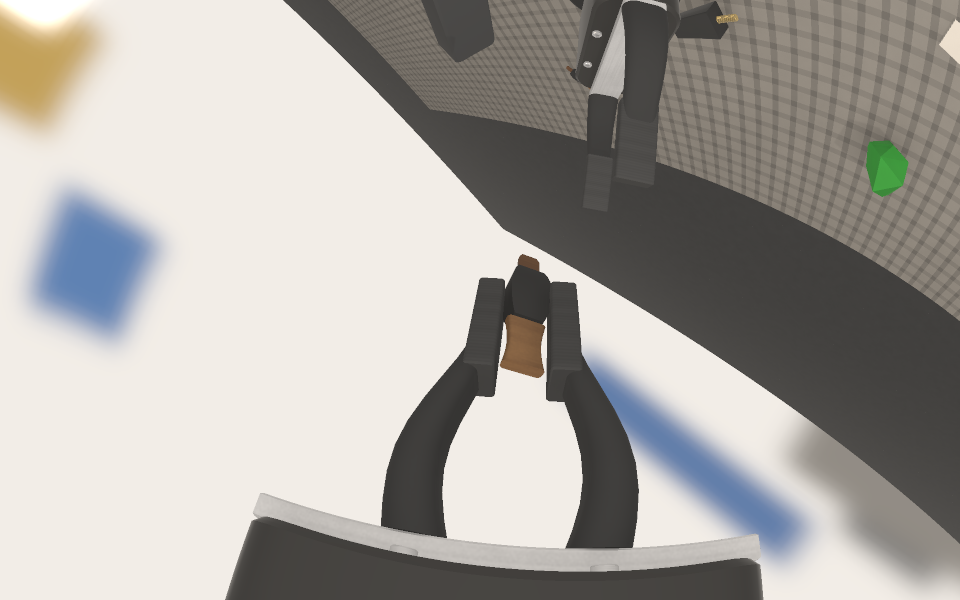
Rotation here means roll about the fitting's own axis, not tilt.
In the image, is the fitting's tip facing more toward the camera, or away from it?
Away

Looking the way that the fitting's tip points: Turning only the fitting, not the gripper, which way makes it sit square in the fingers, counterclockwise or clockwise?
Counterclockwise

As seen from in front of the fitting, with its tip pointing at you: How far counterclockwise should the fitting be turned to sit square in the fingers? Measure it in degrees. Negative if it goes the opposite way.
-20

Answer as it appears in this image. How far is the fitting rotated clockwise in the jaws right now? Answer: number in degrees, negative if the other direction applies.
20

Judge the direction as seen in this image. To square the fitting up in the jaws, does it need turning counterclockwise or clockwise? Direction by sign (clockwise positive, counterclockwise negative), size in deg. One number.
-20
